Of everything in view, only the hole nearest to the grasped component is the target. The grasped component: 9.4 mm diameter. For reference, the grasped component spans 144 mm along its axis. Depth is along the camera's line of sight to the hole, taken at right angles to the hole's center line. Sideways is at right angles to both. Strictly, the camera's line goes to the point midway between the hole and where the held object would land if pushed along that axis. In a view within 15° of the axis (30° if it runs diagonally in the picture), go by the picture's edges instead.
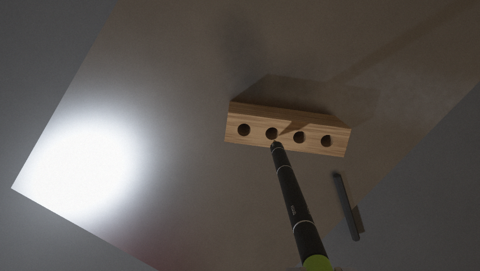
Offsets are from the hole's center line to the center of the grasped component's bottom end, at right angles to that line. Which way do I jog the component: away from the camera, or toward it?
toward
